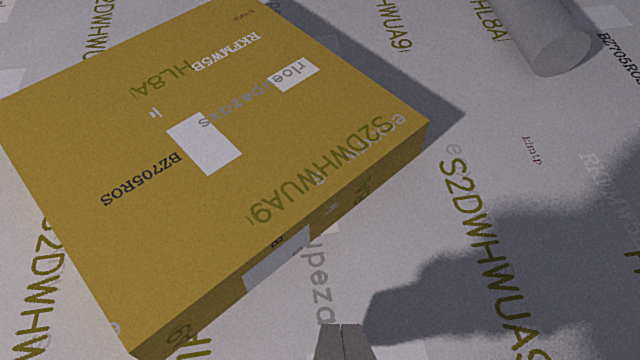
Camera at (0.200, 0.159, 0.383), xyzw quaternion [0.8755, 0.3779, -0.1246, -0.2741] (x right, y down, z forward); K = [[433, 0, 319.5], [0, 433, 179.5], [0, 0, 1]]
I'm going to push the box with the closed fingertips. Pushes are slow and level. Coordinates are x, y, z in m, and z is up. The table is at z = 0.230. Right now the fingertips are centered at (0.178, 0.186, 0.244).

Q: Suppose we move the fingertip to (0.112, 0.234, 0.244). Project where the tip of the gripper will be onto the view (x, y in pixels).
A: (311, 144)

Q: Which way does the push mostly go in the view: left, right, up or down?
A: up

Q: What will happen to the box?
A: It slides, and turns counterclockwise by about 20° (seen from above).
